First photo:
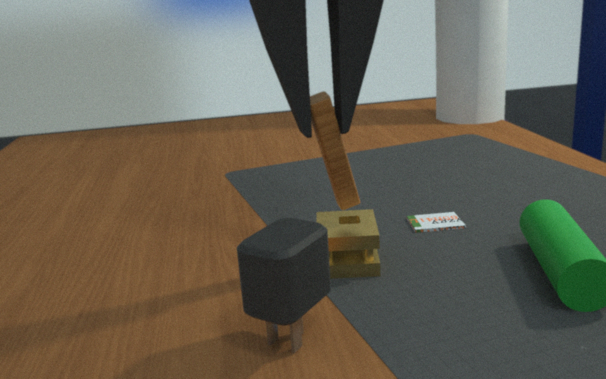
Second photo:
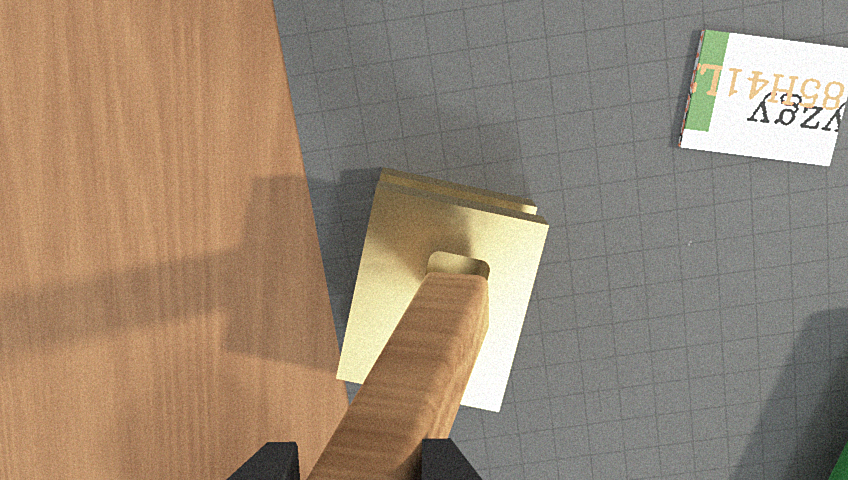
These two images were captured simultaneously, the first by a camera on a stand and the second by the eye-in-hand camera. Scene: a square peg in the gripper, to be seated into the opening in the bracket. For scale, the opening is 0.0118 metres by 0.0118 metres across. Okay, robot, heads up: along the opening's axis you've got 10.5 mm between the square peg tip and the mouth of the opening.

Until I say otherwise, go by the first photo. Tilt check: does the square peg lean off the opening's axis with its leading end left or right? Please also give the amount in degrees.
right, 12 degrees

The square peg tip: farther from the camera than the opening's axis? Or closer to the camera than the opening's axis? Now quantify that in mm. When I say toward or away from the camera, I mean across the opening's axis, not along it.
0.0 mm

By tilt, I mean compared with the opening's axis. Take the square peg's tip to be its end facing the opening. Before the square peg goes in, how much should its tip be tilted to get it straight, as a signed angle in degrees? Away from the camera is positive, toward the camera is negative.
-13°

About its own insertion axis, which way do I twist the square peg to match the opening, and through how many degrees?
Clockwise, through 14 degrees.
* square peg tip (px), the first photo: (348, 202)
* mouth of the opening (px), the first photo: (349, 219)
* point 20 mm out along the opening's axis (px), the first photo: (347, 186)
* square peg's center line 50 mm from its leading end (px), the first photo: (324, 123)
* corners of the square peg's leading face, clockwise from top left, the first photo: (335, 201), (354, 193), (361, 203), (342, 210)
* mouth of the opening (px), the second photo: (454, 284)
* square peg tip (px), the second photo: (456, 302)
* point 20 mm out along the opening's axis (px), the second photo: (459, 321)
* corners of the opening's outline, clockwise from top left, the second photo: (431, 249), (492, 262), (477, 319), (417, 307)
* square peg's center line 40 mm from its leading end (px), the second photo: (389, 444)
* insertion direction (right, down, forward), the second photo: [0.00, -0.25, 0.97]
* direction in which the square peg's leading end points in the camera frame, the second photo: [0.26, -0.40, 0.88]
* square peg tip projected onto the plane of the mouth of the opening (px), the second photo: (454, 284)
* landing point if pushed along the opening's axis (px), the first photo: (349, 219)
